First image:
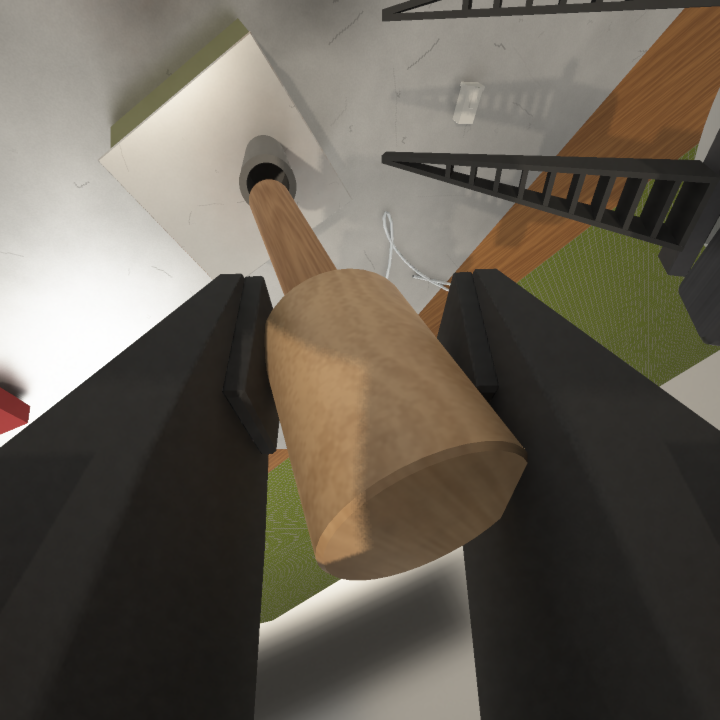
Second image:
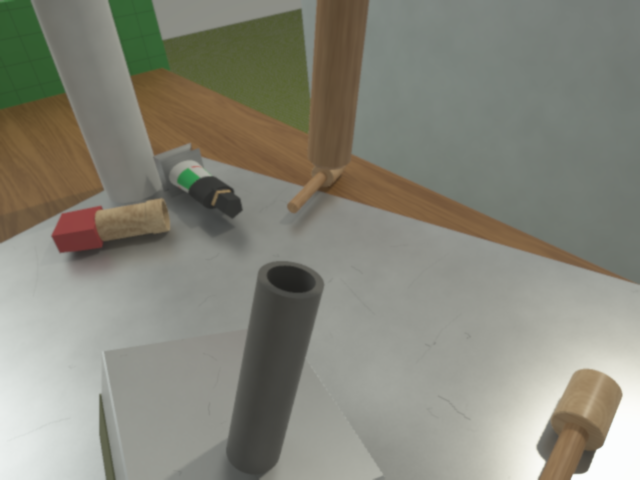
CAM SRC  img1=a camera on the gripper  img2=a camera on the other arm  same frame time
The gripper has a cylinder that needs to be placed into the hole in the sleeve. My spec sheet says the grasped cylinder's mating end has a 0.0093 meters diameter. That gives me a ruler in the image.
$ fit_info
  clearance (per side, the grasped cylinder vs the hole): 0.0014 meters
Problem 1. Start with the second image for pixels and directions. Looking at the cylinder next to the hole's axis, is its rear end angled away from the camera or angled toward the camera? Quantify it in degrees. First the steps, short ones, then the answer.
If it were straight, the cylinder would be seen about 73° from end-on
It's seen about 65° from end-on
Its rear end leans 73 - 65 = 8° toward the camera, so its leading end points away from the camera
=> toward, 8°

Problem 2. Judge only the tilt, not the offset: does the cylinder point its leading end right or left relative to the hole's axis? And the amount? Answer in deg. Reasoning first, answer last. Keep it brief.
Leading end at [328, 162]
20 mm back along its center line: [337, 66]
If it were straight, that would be at [351, 66]
The difference has a component of 13.5 px left
At about 5.17 px/mm, that's 13.5 / 5.17 = 2.6 mm
Its rear end leans asin(2.6 / 20) = 7° that way, so its leading end points right
=> right, 7°

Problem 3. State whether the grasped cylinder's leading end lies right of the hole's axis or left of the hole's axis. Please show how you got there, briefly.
Leading end at [328, 162], hole at [291, 278]
Gap along the axis ≈ 30.4 mm
Pushed straight in, it lands at [301, 280]
Its miss has a component of 10.0 px right
Scale that way ≈ 4.11 px/mm
Offset = 10.0 / 4.11 = 2.4 mm
=> right
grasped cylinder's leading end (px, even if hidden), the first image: [269, 199]
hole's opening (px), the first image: [268, 185]
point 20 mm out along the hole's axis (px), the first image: [269, 200]
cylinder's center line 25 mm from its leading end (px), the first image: [293, 247]
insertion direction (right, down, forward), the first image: [-0.21, -0.55, 0.81]
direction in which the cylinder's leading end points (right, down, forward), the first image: [-0.33, -0.63, 0.70]
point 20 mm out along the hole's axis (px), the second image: [307, 204]
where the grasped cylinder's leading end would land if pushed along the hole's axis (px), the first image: [267, 176]

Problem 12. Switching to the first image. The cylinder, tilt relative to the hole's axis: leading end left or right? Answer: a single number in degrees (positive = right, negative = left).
-8

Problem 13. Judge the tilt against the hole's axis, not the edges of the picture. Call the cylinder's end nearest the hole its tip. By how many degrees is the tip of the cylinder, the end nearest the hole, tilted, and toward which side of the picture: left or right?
8° to the left
